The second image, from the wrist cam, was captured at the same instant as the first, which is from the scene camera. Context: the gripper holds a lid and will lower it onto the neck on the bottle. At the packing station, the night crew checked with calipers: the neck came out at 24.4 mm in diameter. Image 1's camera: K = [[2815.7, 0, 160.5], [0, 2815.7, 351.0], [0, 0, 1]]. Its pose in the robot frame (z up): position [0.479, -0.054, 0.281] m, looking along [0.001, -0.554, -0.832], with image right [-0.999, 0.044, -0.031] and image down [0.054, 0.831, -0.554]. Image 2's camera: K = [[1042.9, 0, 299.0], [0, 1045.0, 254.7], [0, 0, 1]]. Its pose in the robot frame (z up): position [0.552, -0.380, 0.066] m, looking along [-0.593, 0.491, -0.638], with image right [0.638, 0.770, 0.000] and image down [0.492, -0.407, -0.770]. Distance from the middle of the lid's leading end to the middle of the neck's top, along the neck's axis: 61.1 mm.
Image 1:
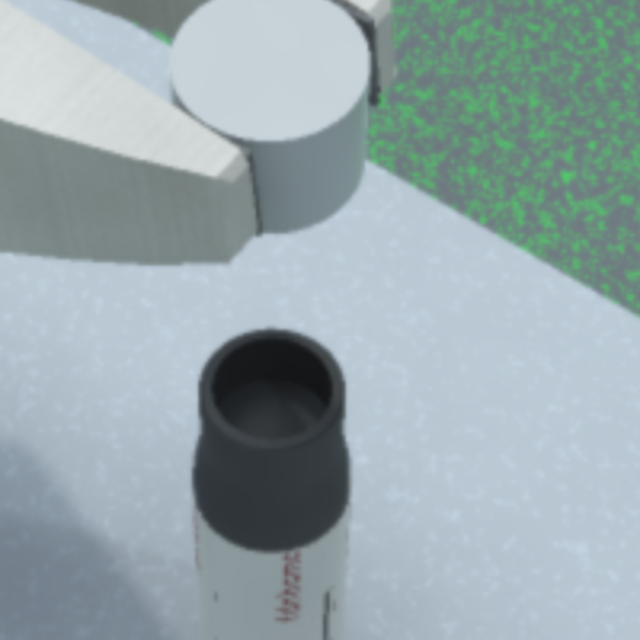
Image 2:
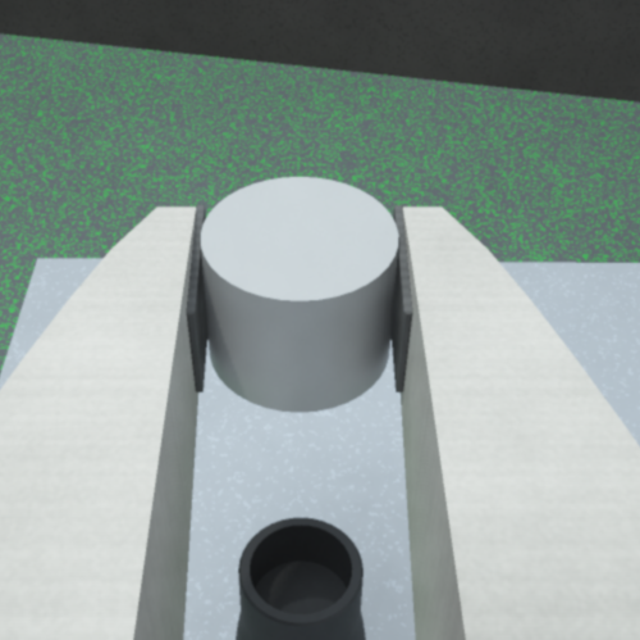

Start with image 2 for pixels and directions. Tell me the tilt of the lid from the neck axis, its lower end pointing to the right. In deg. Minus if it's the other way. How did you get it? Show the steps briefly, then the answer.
Lower end at (299, 345)
20 mm back along its center line: (299, 246)
If it were straight, that would be at (299, 246)
The difference has a component of 0.0 px to the left
At about 6.95 px/mm, that's 0.0 / 6.95 = 0.0 mm
Its upper end leans asin(0.0 / 20) = 0° that way
So: 0

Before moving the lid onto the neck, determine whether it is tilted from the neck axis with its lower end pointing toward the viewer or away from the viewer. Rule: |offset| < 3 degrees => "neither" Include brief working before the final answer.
Lower end at (299, 345)
20 mm back along its center line: (299, 246)
If it were straight, that would be at (299, 246)
The difference has a component of 0.0 px away from the viewer
At about 4.4 px/mm, that's 0.0 / 4.4 = 0.0 mm
Its upper end leans asin(0.0 / 20) = 0° that way
So: neither

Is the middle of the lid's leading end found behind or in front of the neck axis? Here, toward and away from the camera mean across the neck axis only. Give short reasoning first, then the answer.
Image 2: lower end at (299, 345), neck at (300, 568)
Image 1: lower end at (269, 158), neck at (272, 388)
Let g be the gap along the axis, d the offset away from image 2's camera, and s the offset to the right in image 2
s ≈ -0.3 mm
In image 2 it looks 33.2 mm out along the axis: 0.55 g + 0.83 d = 33.2
In image 1 it looks 33.8 mm out along the axis: 0.54 g - 0.49 d - 0.68 s = 33.8
Solving: g = 61.5 mm, d = -0.8 mm
So: In front
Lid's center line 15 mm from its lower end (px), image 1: (269, 93)
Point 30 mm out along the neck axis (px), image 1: (272, 283)
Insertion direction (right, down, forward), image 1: [0.03, 0.55, 0.83]
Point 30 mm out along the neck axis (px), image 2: (301, 469)
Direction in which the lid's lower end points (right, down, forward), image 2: [0.00, 0.77, 0.64]
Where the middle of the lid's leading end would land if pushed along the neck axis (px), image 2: (299, 571)
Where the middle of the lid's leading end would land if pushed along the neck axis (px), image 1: (269, 384)
